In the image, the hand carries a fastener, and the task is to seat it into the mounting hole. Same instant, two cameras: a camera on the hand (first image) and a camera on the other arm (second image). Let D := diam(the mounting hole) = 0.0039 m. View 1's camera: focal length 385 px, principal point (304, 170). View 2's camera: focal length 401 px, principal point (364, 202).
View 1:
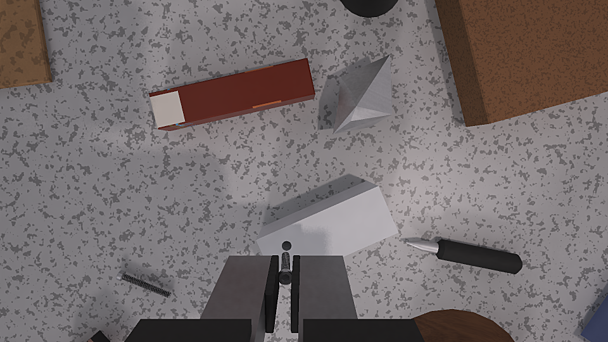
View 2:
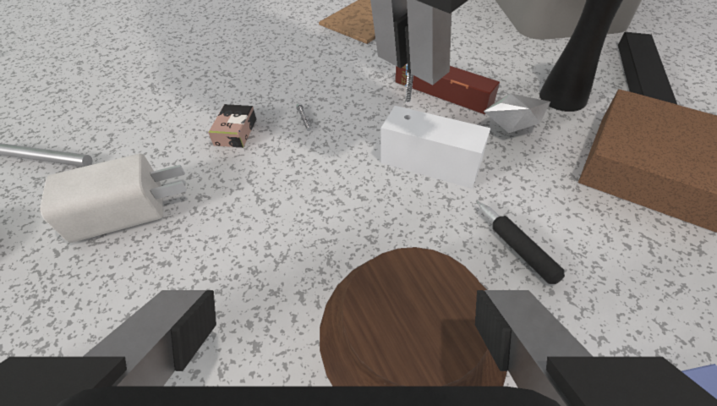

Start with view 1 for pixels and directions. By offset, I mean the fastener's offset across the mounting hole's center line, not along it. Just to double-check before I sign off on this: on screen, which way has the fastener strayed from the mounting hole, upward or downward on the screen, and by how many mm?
Downward, 0.8 mm
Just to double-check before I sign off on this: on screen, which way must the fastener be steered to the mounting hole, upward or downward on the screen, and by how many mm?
Upward, 0.8 mm
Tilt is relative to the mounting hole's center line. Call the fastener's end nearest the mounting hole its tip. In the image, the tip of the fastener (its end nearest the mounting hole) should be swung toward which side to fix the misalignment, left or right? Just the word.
right
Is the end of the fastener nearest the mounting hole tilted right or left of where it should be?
left
